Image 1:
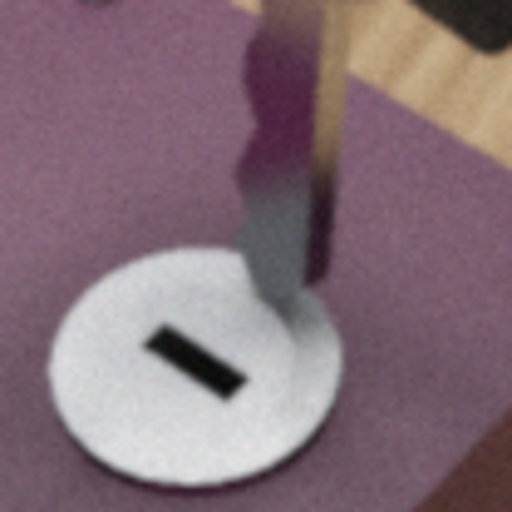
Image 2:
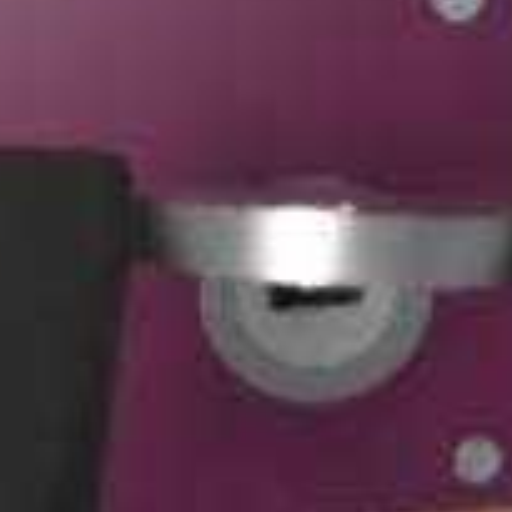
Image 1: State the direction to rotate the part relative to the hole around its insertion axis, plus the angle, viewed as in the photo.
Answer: counterclockwise, 8°

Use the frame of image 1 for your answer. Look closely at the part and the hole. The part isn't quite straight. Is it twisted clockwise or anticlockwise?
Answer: clockwise

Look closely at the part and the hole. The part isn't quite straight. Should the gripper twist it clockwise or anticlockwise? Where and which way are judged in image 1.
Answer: anticlockwise

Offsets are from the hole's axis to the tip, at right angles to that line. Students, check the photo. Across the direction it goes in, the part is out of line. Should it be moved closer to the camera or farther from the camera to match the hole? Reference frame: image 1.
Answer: Closer

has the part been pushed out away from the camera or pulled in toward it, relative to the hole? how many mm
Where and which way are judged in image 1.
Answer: pushed out away from the camera, 6.4 mm

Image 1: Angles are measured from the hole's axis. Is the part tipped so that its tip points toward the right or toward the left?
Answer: Its tip points toward the left.

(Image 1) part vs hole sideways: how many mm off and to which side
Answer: 6.3 mm, right

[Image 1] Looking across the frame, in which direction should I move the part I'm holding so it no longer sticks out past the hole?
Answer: To the left.

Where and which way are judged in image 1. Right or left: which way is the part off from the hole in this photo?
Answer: It's off to the right.

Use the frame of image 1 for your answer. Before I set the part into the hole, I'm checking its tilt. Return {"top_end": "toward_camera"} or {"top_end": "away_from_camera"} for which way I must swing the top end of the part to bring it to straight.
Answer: {"top_end": "toward_camera"}

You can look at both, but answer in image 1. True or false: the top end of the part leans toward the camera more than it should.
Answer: False

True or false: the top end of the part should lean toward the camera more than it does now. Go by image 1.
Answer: True
